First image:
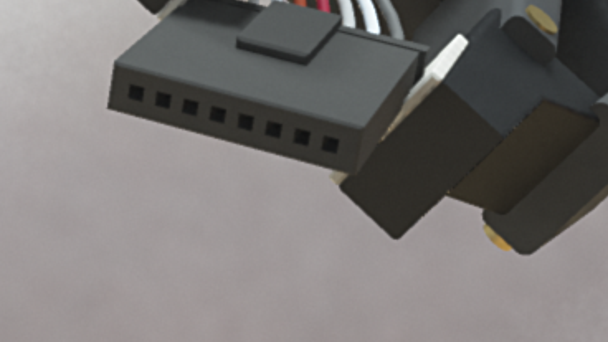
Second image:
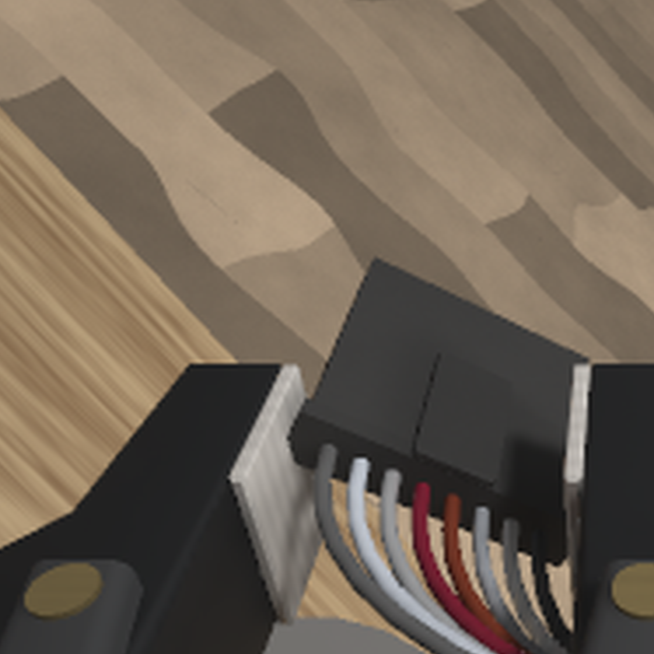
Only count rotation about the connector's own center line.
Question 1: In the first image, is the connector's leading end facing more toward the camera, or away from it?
toward
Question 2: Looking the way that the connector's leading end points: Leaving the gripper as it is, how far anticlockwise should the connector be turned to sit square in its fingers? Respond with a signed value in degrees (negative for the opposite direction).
31
